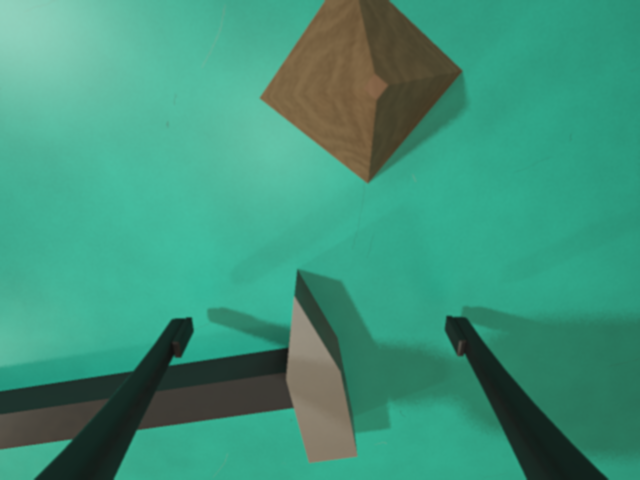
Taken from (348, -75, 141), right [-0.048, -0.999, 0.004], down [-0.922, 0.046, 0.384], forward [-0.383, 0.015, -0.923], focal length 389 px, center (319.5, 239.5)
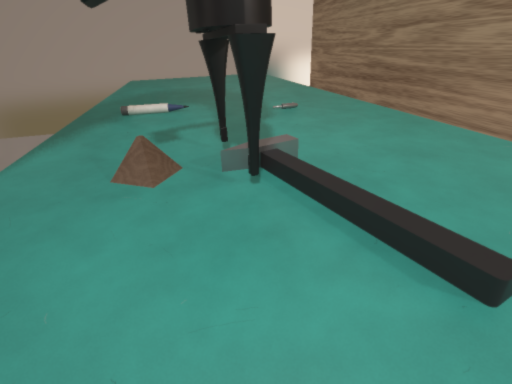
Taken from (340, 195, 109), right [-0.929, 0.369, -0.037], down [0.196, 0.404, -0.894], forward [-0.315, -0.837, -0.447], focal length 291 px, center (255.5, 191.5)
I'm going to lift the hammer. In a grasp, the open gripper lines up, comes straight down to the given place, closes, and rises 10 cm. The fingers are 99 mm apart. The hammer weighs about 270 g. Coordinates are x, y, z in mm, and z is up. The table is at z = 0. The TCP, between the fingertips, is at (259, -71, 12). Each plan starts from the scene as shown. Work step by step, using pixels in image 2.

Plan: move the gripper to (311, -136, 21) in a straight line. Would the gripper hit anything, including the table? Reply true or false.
Path of the gripper's tip: (236, 155) to (173, 137)
Height above the table: 12 mm to 21 mm
Nothing is in the way.
Answer: false

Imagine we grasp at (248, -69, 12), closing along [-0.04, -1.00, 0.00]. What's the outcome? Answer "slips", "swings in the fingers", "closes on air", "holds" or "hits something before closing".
Open fingertips: (234, 140) and (265, 170)
Their height above the table: 12 mm
Way in: clear.
The fingers overlap it by 9 mm from their tips.
Width at the pads: 19 mm
Once gripped, the pads press on it about 15° from head-on.
Weight: about 270 g
Center of mass: (273, 156), 26 mm horizontally from the middle of where it's gripped
The pads can hold that.
Answer: holds

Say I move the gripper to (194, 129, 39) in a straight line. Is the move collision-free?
Path of the gripper's tip: (236, 155) to (504, 207)
Height above the table: 12 mm to 39 mm
After 45 mm, a finger hits the hammer at (251, 141).
Answer: No.

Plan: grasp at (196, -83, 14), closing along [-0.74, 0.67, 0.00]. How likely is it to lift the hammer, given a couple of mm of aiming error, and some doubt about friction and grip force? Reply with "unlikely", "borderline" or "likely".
Open fingertips: (245, 138) and (333, 144)
Their height above the table: 14 mm
Way in: clear.
The fingers overlap it by 8 mm from their tips.
They meet a corner or a slope.
That's too steep for friction to hold.
Answer: unlikely

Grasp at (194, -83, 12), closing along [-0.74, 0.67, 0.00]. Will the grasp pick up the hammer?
Open fingertips: (247, 139) and (334, 145)
Their height above the table: 12 mm
Way in: clear.
The fingers overlap it by 9 mm from their tips.
They meet a corner or a slope.
That's too steep for friction to hold.
Answer: No
